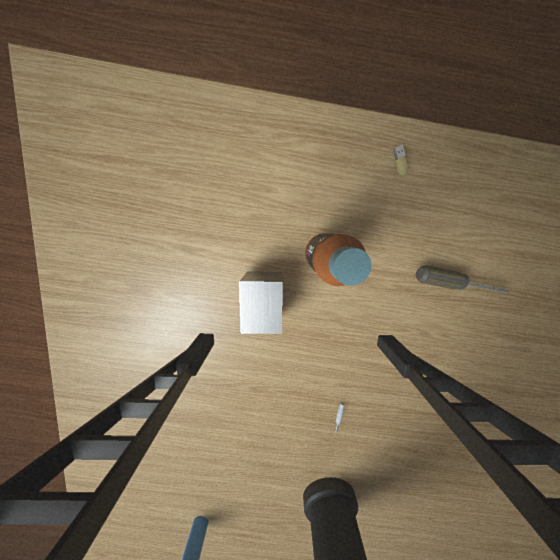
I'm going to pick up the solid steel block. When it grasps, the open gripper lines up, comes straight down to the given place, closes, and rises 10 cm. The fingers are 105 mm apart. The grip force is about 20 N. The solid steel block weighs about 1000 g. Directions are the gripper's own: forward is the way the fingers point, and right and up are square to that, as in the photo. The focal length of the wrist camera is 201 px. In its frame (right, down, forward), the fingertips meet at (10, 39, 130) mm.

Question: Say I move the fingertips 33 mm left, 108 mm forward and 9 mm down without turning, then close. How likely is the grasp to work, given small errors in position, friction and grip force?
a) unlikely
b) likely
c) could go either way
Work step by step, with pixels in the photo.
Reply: Open fingertips: (216, 297) and (305, 298)
Their height above the table: 25 mm
Way in: clear.
The fingers overlap it by 26 mm from their tips.
Width at the pads: 44 mm
Once gripped, the pads press on it head-on.
Weight: about 1000 g
Center of mass: (263, 300), 3 mm horizontally from the middle of where it's gripped
The pads can hold that.
Answer: b
